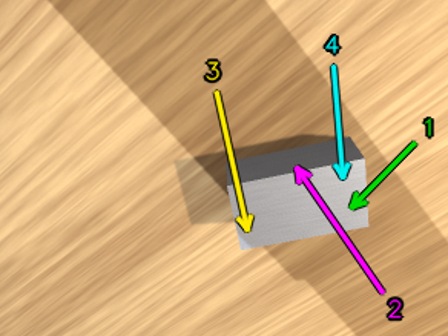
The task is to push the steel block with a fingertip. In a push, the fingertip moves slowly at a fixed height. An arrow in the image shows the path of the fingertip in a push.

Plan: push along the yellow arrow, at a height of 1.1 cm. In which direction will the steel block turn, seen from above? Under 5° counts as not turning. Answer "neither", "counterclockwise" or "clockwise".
counterclockwise
